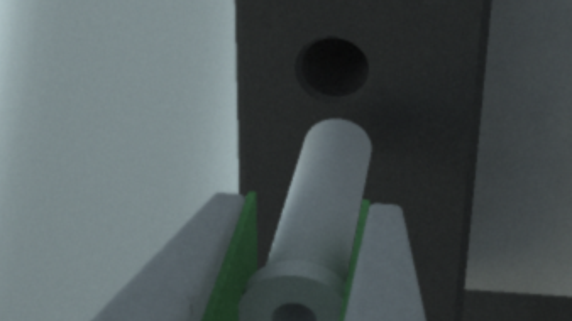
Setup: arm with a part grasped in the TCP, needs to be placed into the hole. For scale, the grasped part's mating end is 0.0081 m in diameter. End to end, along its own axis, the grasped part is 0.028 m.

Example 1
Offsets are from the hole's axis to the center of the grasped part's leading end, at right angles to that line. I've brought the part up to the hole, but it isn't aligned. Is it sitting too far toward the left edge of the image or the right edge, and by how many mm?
The right edge, 2.8 mm
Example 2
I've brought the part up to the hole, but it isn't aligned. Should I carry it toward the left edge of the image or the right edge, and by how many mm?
The left edge, 2.8 mm
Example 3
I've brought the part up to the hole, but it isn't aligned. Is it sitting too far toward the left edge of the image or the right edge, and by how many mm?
The right edge, 2.8 mm
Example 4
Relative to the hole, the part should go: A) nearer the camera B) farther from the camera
A
